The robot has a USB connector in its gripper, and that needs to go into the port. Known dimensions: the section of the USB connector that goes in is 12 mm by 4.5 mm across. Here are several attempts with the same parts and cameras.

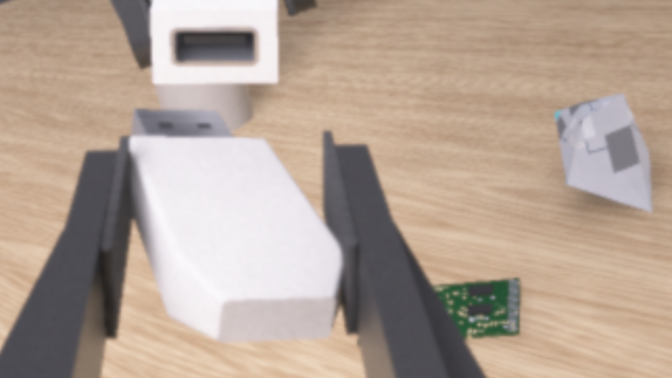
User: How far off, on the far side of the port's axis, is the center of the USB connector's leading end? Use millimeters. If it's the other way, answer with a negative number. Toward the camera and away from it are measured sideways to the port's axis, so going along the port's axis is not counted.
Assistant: +4.3
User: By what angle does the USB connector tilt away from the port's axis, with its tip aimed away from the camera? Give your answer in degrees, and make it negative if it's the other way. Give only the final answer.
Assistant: +3

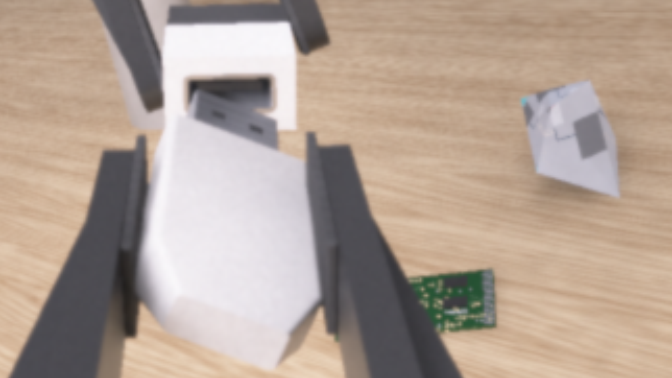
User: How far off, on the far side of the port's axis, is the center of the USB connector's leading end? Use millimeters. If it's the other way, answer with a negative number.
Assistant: -1.8
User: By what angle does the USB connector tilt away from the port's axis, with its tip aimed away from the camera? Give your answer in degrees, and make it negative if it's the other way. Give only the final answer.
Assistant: 0

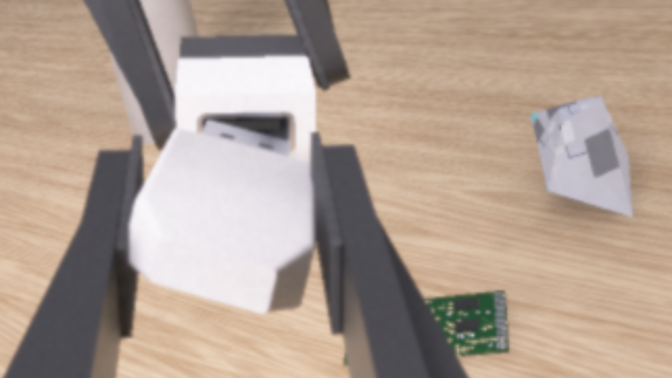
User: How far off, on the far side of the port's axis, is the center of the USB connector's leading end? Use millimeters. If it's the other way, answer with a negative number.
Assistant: -0.1
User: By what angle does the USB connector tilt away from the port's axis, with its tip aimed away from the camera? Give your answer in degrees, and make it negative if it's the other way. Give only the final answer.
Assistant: +12
